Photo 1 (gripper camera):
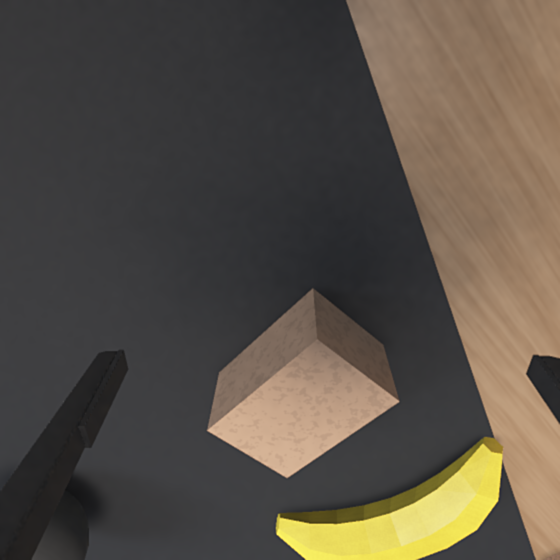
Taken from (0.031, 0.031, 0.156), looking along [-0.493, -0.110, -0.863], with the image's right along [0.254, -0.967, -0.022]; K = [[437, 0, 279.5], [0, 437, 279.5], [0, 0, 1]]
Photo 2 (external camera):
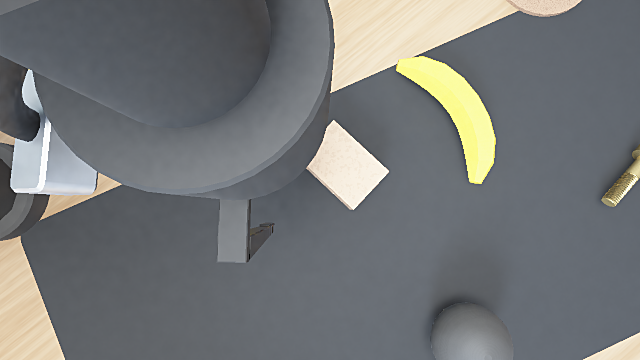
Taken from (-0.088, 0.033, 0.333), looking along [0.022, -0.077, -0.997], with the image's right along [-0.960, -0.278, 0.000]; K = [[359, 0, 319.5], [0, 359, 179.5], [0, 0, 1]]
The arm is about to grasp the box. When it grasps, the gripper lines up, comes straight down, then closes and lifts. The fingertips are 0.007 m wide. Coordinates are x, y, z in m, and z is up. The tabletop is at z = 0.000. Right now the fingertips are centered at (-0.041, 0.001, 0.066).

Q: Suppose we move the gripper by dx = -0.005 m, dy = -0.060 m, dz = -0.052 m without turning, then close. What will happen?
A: A finger hits the box on the way in.

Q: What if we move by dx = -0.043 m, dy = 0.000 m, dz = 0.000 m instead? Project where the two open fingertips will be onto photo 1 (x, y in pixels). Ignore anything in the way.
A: (115, 458) and (455, 464)

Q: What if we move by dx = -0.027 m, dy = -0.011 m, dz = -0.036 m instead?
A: (181, 353) and (469, 356)

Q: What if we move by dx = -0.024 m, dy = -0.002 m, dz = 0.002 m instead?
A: (124, 427) and (494, 432)

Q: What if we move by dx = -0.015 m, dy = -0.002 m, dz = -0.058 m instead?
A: (176, 291) and (445, 293)

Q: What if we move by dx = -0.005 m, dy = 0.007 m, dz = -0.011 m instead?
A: (114, 342) and (480, 346)

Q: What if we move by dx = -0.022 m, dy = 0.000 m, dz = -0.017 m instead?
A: (138, 373) and (467, 377)
